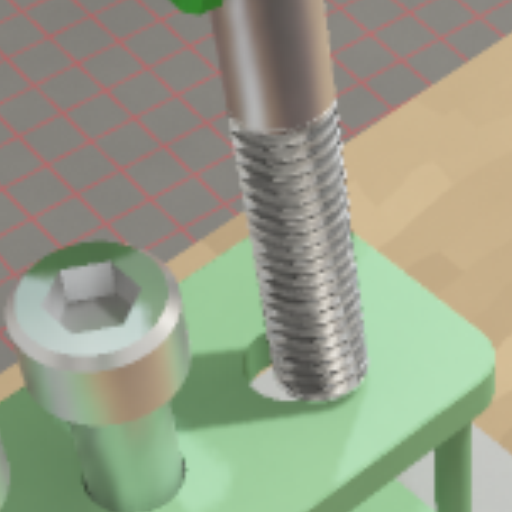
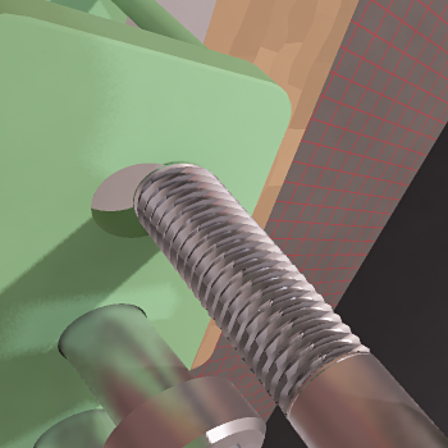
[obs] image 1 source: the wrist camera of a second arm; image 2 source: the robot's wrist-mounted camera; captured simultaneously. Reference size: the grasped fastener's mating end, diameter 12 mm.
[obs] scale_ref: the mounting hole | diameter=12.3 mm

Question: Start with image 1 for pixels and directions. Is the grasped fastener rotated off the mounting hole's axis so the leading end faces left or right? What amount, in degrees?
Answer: Right, 2.0 degrees

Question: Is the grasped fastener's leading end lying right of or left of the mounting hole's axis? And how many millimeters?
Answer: Right, 4 mm

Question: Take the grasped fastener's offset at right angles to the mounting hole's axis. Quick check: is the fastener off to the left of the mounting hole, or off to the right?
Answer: It's off to the right.

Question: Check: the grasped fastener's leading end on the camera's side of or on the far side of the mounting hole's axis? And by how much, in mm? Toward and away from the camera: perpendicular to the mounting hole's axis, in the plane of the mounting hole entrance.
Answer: Camera's side, 2 mm

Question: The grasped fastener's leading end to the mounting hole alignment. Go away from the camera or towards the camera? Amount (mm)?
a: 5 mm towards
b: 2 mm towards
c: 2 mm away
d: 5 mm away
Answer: c

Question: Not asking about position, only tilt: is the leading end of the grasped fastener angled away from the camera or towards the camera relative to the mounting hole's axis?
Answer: Towards

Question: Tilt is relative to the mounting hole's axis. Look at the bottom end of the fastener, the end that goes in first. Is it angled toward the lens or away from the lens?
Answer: toward
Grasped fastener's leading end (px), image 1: (321, 370)
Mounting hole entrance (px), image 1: (291, 362)
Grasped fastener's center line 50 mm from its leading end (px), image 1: (266, 5)
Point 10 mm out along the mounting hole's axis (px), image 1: (284, 305)
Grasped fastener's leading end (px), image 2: (178, 197)
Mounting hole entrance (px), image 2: (143, 201)
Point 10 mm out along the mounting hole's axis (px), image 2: (183, 247)
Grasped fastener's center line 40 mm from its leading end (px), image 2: (339, 395)
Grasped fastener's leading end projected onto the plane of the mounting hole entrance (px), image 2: (175, 194)
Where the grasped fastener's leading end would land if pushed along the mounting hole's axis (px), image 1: (321, 374)
